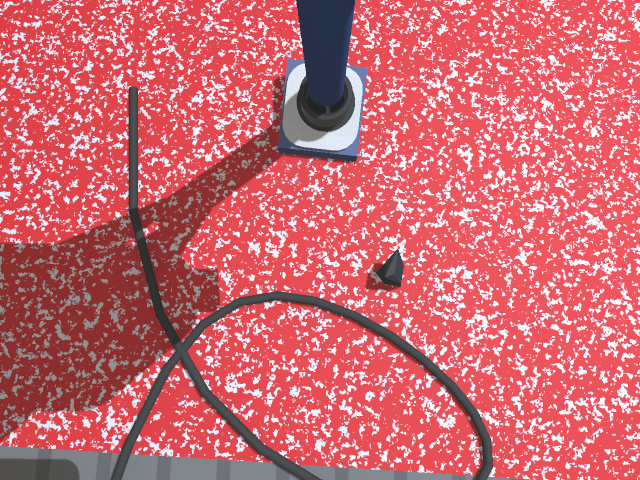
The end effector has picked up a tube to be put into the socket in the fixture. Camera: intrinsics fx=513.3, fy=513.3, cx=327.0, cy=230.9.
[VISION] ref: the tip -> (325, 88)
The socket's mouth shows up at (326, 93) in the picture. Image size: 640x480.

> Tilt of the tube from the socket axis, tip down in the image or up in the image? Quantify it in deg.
0 degrees

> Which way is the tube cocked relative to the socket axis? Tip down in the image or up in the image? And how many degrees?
0 degrees

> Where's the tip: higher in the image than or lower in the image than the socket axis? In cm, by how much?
0.22 cm higher

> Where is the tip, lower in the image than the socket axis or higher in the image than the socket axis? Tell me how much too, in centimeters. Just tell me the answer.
0.22 cm higher

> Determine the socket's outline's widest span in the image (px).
40

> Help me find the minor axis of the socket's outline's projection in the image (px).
39

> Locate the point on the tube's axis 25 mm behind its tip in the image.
(325, 72)

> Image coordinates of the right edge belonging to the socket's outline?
(345, 93)

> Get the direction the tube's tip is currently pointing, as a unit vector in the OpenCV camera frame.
[0.00, -0.02, 1.00]

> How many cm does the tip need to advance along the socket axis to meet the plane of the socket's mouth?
Unclear when looking along the axis: probably 0.00 to 2.00 cm. A side view would help.

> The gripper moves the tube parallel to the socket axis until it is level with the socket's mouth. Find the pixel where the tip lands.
(325, 88)
